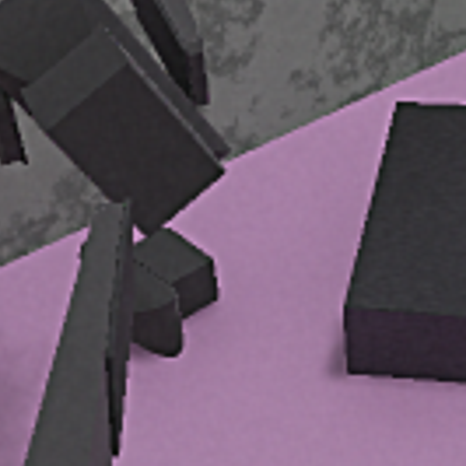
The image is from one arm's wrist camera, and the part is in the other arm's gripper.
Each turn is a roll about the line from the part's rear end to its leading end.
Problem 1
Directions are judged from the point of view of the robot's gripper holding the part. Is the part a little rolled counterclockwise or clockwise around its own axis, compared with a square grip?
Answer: clockwise
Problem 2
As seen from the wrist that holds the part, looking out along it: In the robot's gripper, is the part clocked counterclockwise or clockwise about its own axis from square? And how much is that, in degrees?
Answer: clockwise, 26°
